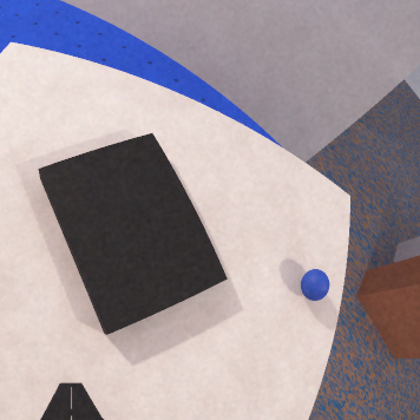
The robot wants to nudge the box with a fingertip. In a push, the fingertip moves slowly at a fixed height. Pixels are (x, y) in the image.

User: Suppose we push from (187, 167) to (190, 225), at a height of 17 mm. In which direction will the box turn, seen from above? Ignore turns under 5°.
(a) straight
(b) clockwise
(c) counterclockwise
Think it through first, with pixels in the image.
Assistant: In the image, it goes mostly down.
The center of mass is at (132, 225).
The push's line passes right of the center of mass.
Pushing down, right of the center of mass, turns it clockwise.
Answer: b
